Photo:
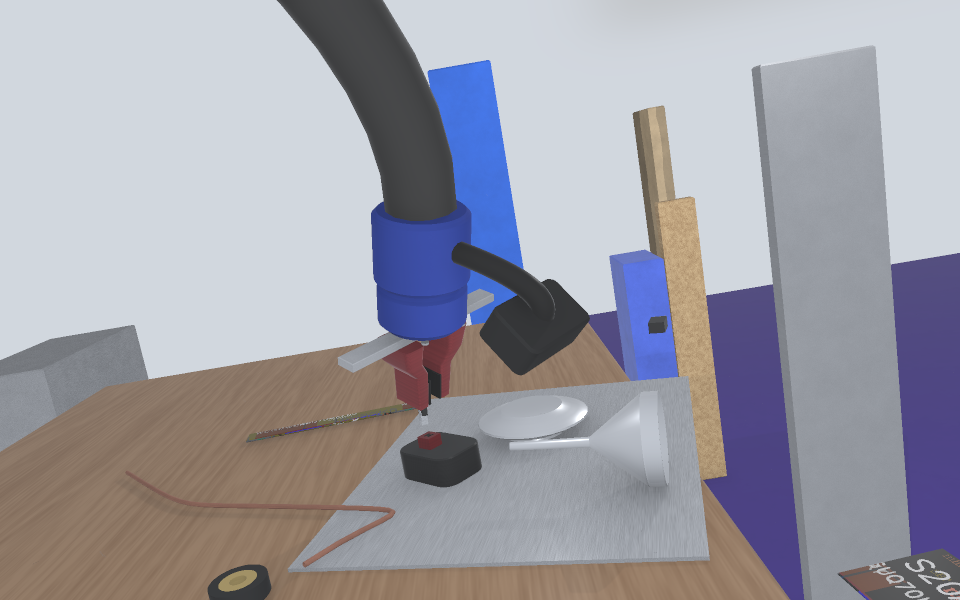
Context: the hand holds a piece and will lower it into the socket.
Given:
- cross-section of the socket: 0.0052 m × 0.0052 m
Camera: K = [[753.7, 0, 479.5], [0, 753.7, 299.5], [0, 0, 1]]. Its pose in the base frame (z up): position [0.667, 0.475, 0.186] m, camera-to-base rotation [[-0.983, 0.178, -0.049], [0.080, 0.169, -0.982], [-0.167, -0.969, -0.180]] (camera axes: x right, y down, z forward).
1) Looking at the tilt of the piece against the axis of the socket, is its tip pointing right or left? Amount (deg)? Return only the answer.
left, 4.4 deg
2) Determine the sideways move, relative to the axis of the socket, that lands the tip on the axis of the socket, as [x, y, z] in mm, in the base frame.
[-1.7, 2.0, 0.0]
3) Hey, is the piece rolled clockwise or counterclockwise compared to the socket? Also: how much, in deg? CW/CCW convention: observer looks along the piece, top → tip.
Hard to tell from this view: probably between 58.0 deg clockwise and 11.0 deg counterclockwise. I'd look again from closer, or from another side.
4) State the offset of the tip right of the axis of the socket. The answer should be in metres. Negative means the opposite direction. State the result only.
-0.0016
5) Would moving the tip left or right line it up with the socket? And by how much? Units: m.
right, 0.0016 m
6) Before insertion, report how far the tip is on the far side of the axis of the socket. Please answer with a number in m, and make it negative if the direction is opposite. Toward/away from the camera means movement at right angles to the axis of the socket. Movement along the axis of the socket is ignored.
0.0021
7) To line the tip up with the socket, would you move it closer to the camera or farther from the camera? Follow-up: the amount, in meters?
closer, 0.0021 m
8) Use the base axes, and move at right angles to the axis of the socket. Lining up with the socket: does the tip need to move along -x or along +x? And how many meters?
-x, 0.0017 m
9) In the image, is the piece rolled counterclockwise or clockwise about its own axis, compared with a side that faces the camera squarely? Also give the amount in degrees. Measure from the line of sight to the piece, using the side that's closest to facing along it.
Hard to tell from this view: probably between 25.0 deg clockwise and 44.0 deg counterclockwise. I'd look again from closer, or from another side.
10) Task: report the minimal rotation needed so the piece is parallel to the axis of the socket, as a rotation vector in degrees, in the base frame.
[-4, 4, 0]
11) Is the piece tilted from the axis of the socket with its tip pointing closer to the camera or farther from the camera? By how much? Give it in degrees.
Unclear from this view: somewhere between 27.0 deg closer and 10.0 deg farther. I'd look again from closer, or from another side.
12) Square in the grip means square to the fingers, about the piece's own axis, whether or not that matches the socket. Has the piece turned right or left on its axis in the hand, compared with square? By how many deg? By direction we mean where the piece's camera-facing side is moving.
Hard to tell from this view: probably between 69.0 deg left and 0.0 deg. I'd look again from closer, or from another side.
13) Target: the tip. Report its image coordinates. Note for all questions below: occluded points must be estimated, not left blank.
(424,424)
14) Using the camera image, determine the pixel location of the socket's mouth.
(428,435)
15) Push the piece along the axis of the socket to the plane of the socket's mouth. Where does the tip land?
(426,434)
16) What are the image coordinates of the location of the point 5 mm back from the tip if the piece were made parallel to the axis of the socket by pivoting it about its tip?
(422,417)
